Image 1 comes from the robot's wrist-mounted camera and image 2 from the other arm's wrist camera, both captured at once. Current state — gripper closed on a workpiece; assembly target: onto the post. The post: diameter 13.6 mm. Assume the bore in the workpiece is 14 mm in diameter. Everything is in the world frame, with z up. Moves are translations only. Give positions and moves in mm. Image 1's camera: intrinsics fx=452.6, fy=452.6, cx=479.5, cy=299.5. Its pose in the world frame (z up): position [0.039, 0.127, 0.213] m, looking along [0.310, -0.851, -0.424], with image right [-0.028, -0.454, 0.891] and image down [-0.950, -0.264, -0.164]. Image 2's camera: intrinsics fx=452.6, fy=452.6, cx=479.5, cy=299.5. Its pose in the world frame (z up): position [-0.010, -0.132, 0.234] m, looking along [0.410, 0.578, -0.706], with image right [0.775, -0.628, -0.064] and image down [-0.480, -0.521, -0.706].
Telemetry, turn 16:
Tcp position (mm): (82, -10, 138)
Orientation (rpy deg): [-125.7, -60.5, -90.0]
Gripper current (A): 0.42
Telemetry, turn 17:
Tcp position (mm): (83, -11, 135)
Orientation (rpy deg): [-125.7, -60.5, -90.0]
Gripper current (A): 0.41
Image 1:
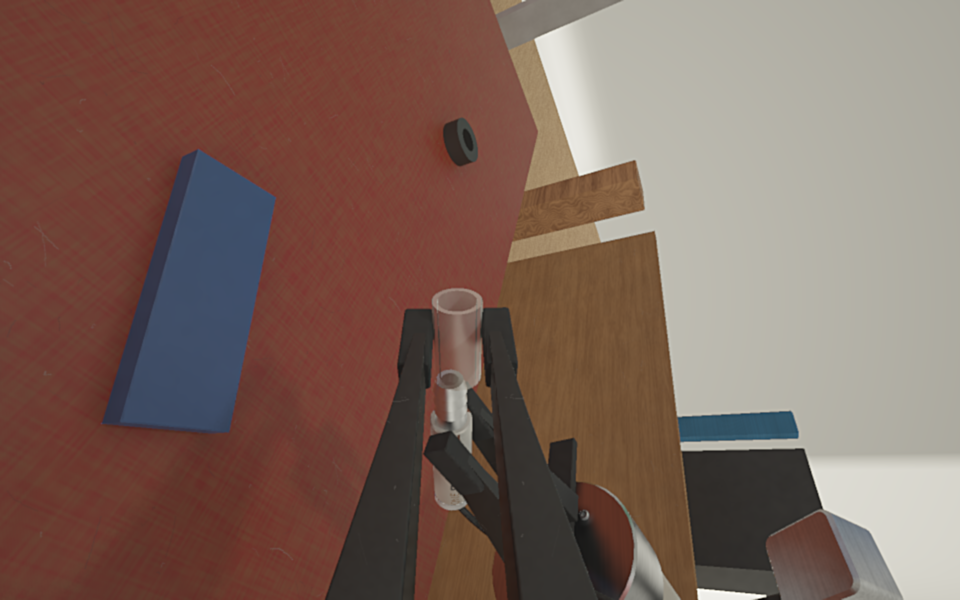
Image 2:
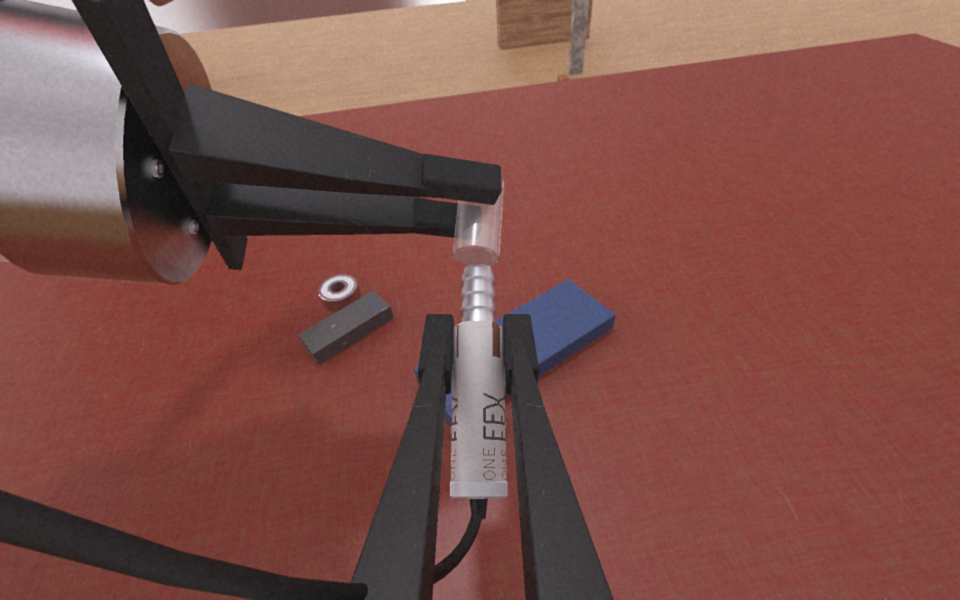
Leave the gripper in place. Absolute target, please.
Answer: (83, -11, 135)
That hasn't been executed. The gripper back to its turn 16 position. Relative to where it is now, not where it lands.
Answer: (-1, 1, 3)
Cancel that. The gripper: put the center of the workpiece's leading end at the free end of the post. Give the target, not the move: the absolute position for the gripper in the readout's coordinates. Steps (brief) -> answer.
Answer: Now at (83, -11, 135)
Move by (-1, -2, -5)
x: 83 - 1 = 82
y: -11 - 2 = -13
z: 135 - 5 = 130
Final answer: (82, -13, 130)
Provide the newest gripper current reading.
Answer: 0.41 A
